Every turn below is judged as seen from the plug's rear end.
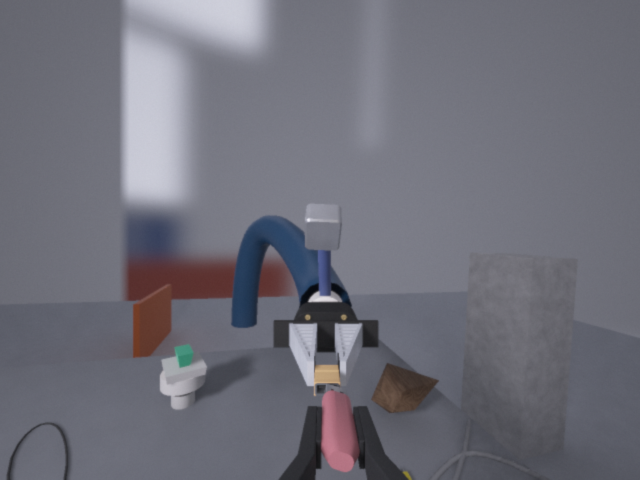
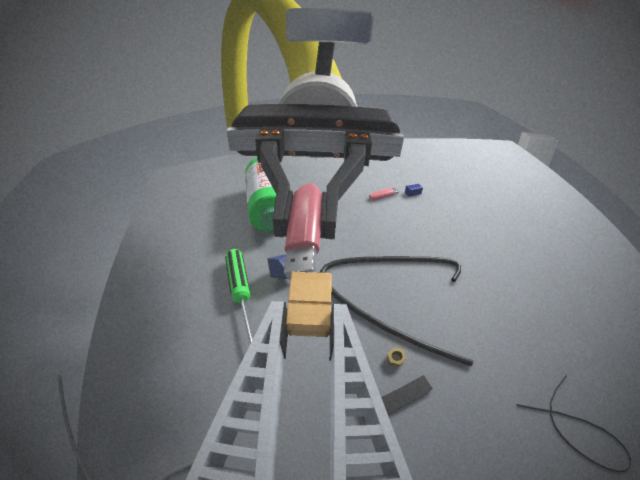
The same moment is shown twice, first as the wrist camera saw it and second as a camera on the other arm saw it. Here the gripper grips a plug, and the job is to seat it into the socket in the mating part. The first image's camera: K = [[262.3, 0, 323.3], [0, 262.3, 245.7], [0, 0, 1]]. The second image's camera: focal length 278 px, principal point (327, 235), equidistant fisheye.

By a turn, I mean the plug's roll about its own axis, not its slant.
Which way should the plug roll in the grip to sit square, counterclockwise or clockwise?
counterclockwise
